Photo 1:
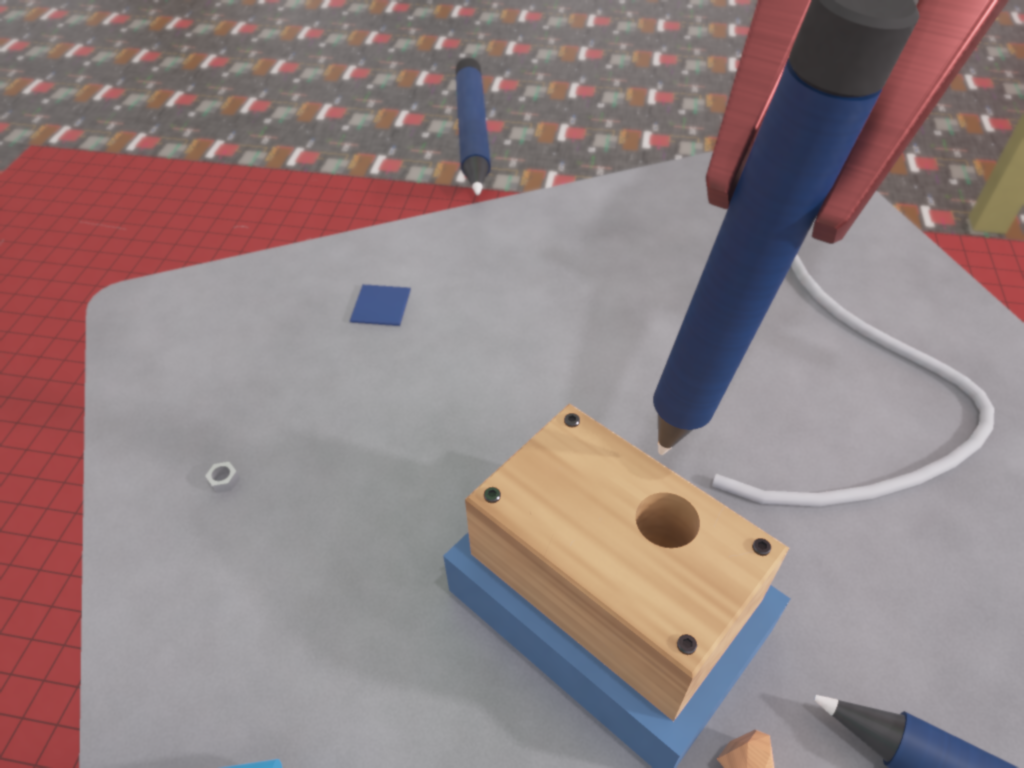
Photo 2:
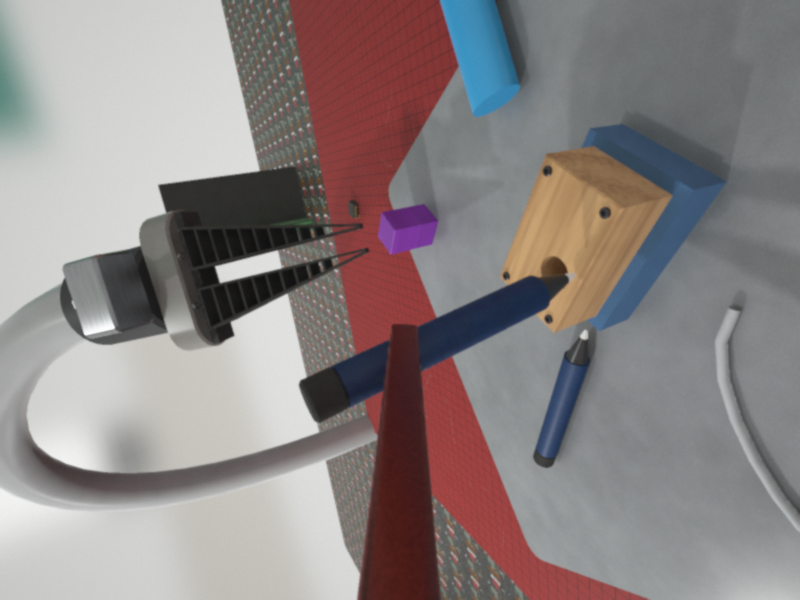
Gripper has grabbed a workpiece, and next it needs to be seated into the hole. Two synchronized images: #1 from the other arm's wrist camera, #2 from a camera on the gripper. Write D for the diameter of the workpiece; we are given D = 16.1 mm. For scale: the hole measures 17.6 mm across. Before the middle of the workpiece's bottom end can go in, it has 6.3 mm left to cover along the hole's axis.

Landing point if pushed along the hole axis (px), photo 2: (583,271)
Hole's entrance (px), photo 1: (667,519)
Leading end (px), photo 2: (574,274)
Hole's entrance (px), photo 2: (554,273)
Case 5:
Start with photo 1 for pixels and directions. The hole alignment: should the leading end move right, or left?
Right
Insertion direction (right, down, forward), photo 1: [0.01, 0.65, 0.76]
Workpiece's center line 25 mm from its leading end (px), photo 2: (532,294)
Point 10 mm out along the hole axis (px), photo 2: (538,278)
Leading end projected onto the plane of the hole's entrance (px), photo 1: (658,465)
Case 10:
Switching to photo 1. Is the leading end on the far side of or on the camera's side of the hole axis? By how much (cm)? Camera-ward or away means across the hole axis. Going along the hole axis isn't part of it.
1.70 cm to the far side
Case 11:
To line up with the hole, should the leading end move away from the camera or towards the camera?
Towards
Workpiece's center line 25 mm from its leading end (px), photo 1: (685,399)
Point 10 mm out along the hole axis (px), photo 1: (672,499)
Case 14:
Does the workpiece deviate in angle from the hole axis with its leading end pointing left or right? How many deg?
7° left
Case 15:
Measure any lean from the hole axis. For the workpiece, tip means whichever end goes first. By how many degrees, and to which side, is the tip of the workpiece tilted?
7° to the left
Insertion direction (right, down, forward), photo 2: [0.87, -0.26, 0.42]
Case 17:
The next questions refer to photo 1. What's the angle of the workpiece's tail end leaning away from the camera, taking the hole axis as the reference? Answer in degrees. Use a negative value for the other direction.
0
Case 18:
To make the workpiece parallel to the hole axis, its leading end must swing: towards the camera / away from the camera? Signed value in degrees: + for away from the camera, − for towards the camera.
0
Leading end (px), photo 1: (661,452)
